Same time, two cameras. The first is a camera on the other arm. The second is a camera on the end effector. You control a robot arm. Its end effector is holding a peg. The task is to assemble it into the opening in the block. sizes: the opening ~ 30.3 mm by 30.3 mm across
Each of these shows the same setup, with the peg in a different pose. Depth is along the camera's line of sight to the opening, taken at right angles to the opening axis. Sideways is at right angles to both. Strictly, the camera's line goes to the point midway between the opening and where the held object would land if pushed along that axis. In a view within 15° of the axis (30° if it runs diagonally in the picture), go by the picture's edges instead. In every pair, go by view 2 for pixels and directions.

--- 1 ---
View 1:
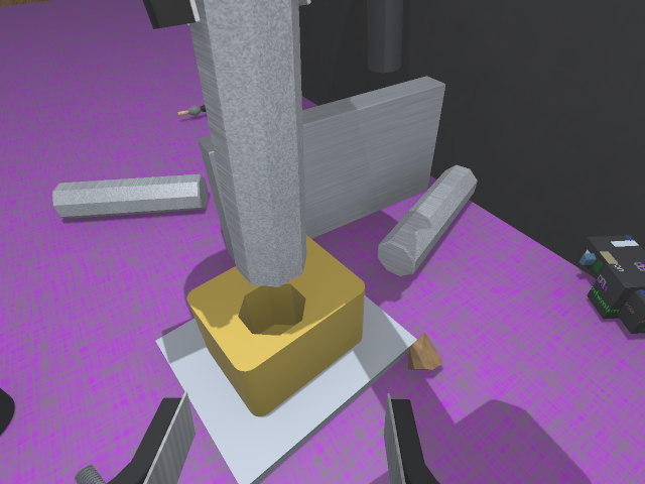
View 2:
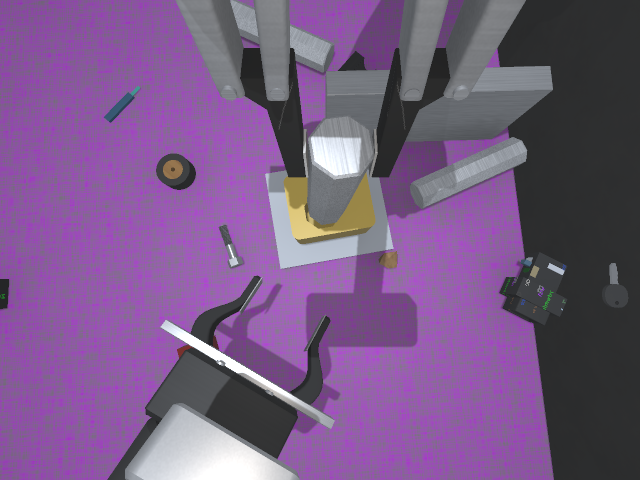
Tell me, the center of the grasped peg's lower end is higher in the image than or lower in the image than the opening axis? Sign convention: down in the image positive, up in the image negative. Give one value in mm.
3
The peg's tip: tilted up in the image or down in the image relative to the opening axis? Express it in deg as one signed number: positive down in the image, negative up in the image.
1
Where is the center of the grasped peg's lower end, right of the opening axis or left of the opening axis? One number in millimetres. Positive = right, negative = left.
3
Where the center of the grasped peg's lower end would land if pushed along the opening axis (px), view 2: (325, 214)

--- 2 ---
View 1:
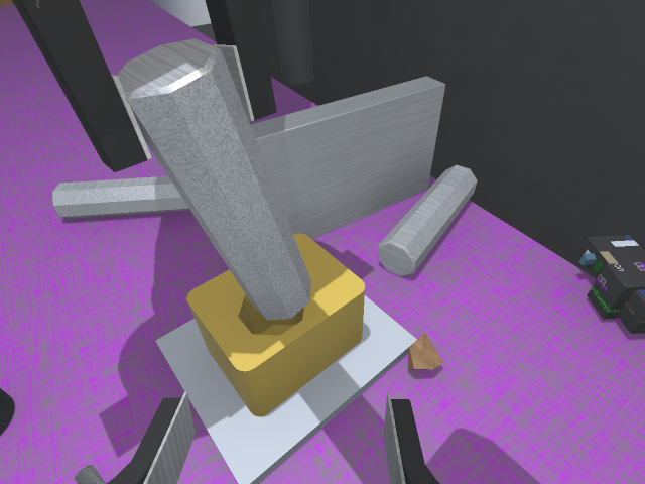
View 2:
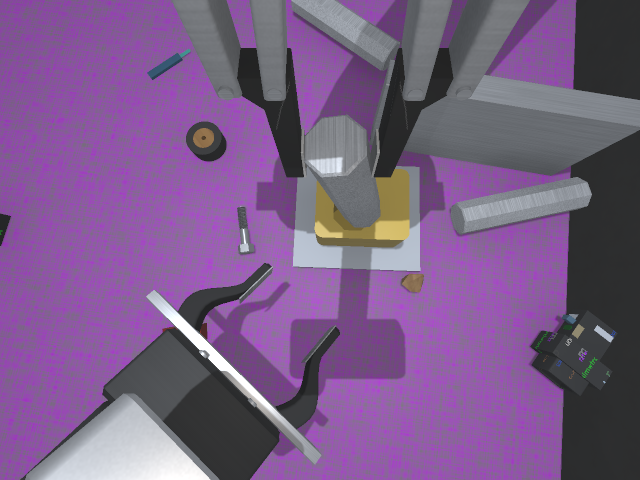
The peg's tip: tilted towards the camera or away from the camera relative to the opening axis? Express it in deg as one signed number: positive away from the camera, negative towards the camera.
4
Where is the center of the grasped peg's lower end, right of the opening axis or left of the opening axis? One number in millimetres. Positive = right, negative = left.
6
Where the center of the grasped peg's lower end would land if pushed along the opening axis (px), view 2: (361, 211)

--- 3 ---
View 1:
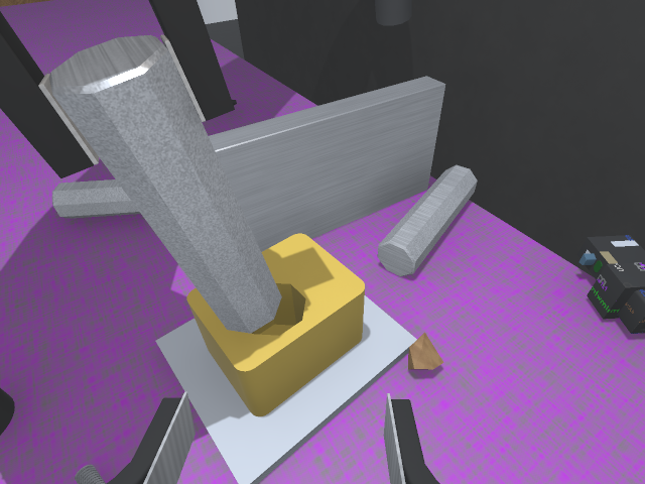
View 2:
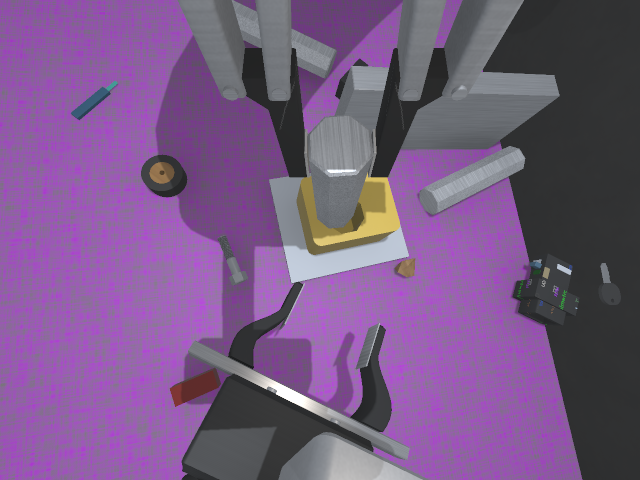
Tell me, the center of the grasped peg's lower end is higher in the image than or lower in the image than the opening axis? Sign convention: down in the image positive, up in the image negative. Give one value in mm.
0
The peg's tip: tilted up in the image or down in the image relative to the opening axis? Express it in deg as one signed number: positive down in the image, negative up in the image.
-3
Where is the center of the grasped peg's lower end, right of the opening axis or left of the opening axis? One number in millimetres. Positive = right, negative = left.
-10
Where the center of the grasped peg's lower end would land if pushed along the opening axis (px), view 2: (332, 213)
